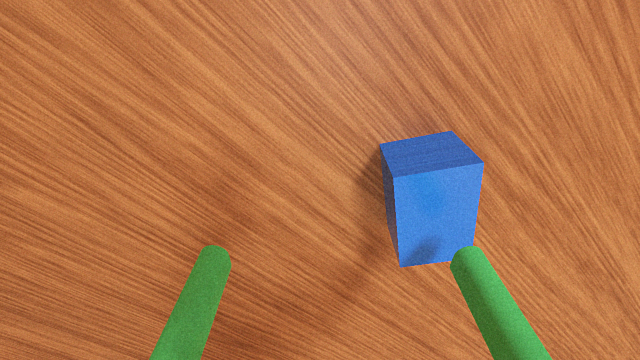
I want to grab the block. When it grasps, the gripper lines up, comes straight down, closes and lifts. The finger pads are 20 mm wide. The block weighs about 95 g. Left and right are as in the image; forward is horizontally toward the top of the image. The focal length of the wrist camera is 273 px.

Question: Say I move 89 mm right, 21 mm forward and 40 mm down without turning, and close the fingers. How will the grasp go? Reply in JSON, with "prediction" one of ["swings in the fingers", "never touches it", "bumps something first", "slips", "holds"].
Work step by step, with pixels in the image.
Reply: Open fingertips: [400, 177] and [590, 178]
Their height above the table: 19 mm
Way in: a finger hits the block at [399, 181].
Answer: {"prediction": "bumps something first"}
